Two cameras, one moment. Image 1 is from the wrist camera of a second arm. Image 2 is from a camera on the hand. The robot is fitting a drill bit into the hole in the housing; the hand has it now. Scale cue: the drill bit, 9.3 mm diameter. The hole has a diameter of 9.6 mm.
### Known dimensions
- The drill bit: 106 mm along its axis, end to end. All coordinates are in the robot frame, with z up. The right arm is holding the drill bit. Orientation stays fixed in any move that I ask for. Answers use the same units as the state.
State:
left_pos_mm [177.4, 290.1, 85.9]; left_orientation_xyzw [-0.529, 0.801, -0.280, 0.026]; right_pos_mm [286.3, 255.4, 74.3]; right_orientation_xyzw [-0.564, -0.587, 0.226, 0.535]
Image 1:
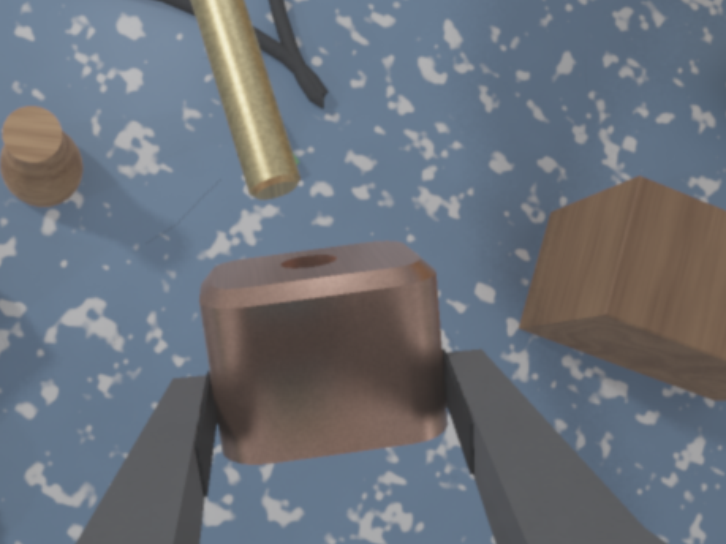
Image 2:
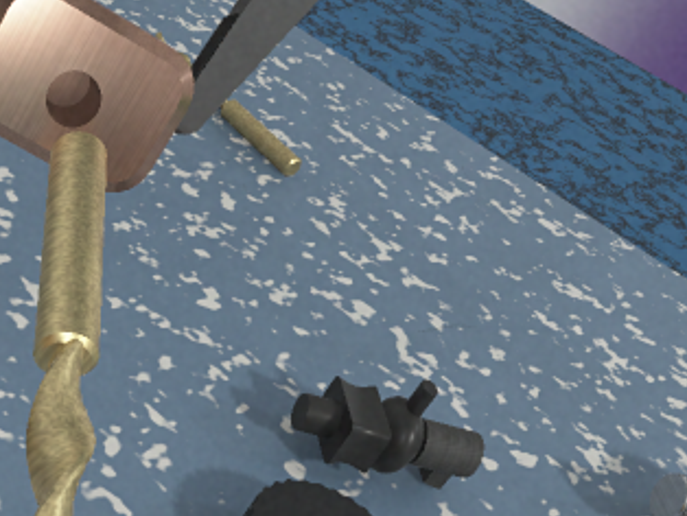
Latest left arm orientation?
[-0.529, 0.801, -0.280, 0.026]
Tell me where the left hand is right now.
[177.4, 290.1, 85.9]
